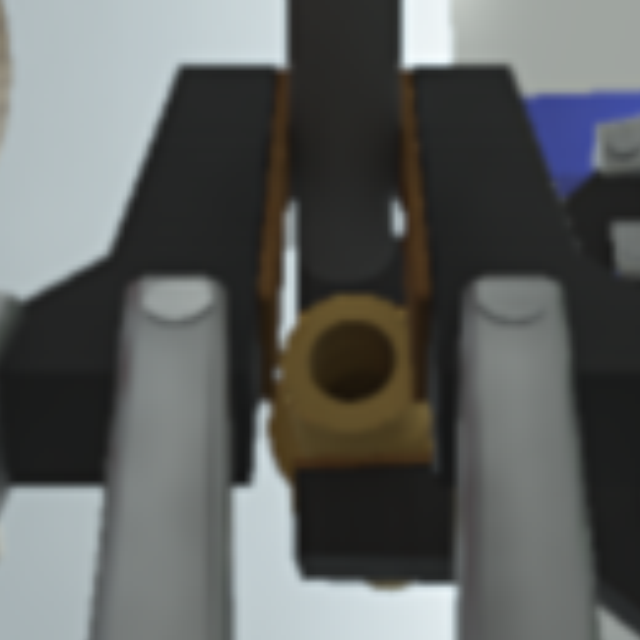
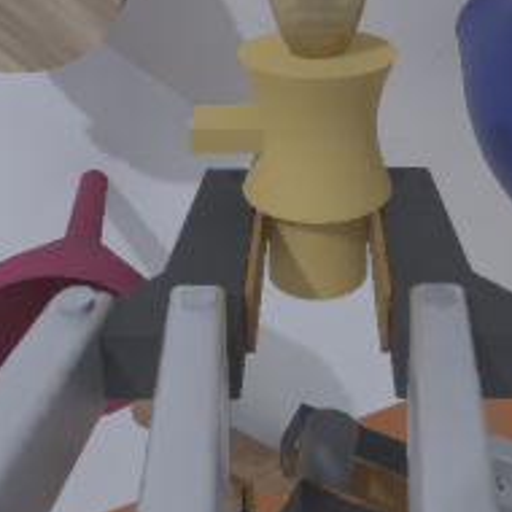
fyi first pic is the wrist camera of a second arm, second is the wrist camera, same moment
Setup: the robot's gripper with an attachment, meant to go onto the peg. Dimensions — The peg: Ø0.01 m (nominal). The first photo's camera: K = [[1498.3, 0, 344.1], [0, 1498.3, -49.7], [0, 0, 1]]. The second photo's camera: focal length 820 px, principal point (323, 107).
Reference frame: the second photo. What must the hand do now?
Tilt the attachment's rear end 8° to the right and 7° away from the viewer, pivoting on its leading end. Shift the attachment 7.3 mm to the right and 1.7 mm away from the viewer. Then slide it straight on.
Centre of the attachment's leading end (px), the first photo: (352, 360)
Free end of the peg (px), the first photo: (344, 240)
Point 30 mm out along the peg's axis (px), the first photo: (344, 413)
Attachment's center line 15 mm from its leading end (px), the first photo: (363, 414)
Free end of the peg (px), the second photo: (332, 425)
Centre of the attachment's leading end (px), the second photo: (317, 272)
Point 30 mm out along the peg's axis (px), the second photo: (359, 280)
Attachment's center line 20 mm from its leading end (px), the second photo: (317, 166)
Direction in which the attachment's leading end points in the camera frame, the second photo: [0.00, 0.93, 0.38]
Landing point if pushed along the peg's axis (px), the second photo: (291, 423)
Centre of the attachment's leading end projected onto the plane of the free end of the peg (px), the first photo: (353, 181)
